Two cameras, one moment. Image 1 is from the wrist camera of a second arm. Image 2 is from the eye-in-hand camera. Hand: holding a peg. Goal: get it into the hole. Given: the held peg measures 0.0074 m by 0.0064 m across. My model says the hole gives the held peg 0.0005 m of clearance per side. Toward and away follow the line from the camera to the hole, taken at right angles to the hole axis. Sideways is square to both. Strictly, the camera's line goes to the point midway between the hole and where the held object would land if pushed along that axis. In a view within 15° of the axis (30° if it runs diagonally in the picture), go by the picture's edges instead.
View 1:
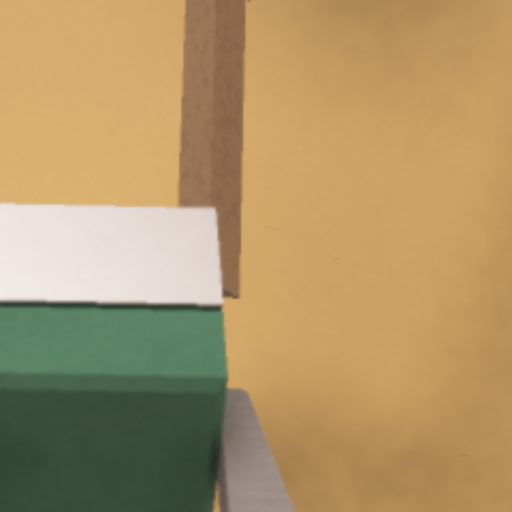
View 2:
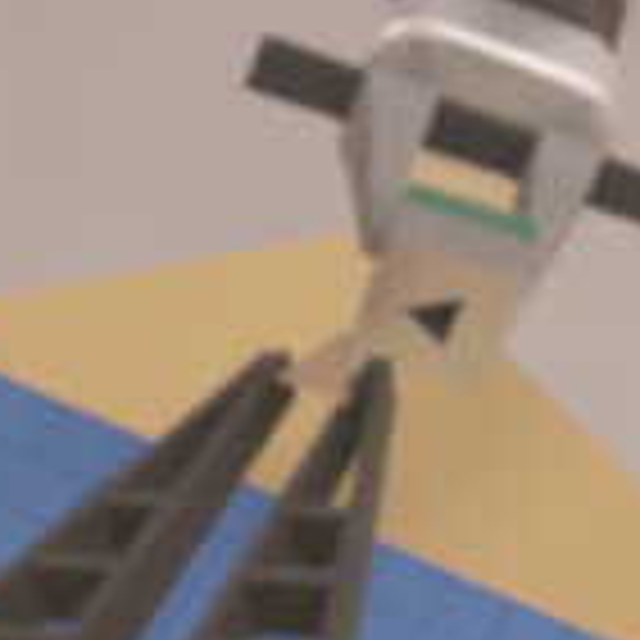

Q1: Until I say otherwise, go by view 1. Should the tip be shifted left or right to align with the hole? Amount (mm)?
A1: left, 11 mm
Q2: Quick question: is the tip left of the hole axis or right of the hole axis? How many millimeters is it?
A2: right, 11 mm
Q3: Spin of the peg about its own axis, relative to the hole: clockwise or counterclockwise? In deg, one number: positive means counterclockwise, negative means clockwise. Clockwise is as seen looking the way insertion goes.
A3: 27
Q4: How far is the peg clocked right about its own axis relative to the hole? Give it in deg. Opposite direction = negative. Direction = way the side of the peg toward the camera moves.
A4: 27
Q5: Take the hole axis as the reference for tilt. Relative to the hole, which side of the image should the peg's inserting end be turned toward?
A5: Right
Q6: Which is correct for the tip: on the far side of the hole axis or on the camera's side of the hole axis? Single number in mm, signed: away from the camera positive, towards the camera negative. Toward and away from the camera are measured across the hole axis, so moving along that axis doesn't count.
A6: 8
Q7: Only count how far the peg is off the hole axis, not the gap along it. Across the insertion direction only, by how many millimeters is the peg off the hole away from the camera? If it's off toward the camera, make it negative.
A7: +8 mm
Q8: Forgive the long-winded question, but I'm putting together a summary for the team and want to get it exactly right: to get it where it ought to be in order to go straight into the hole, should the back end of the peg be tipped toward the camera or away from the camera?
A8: Away
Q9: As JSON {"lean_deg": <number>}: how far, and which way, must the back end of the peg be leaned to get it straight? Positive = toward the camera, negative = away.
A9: {"lean_deg": -29}
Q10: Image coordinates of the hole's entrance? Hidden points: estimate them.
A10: [105, 281]
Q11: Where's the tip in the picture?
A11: [207, 291]
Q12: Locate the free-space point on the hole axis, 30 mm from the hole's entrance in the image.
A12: [109, 114]
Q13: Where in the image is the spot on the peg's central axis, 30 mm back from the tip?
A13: [214, 52]
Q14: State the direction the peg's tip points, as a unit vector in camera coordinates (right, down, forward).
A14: [-0.05, 0.94, -0.35]
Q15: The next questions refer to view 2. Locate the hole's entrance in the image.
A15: [437, 318]
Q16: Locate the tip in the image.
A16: [335, 362]
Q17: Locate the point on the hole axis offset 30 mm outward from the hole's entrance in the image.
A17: [412, 428]
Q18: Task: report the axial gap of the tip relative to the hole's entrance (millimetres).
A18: 7 mm
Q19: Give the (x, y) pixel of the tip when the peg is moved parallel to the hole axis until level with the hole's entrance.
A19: [343, 338]
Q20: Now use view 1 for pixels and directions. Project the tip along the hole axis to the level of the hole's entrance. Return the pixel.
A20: [209, 334]
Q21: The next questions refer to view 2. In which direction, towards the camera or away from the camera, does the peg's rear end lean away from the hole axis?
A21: towards
